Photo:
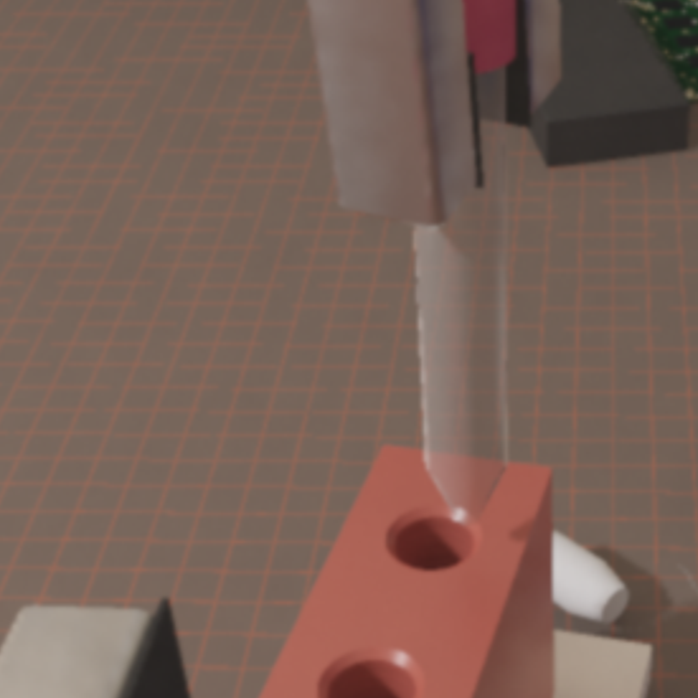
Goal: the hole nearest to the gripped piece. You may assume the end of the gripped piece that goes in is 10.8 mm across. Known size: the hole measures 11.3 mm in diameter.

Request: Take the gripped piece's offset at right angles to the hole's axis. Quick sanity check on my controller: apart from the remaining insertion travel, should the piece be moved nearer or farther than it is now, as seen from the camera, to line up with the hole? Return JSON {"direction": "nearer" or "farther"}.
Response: {"direction": "farther"}
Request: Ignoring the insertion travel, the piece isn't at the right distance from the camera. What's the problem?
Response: It's too close to the camera.
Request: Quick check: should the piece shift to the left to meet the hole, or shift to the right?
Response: It should shift to the left.
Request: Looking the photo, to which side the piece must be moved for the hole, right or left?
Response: Left
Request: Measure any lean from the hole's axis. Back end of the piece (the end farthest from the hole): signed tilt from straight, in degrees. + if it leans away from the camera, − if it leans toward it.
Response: 3°
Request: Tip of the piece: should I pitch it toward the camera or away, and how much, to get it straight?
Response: Away, 3°
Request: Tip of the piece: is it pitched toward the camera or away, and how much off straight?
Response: Toward, 3°
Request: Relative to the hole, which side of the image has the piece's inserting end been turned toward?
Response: Left
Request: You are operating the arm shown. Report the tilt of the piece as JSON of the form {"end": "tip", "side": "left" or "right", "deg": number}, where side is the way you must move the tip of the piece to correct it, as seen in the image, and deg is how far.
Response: {"end": "tip", "side": "right", "deg": 2}
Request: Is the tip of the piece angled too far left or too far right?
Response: Too far left
